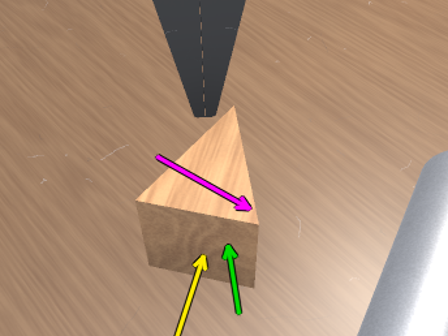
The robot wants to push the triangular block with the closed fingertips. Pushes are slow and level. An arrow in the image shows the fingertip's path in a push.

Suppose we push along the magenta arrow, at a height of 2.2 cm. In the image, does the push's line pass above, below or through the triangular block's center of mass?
Above it

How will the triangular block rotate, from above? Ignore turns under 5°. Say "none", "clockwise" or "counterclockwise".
clockwise
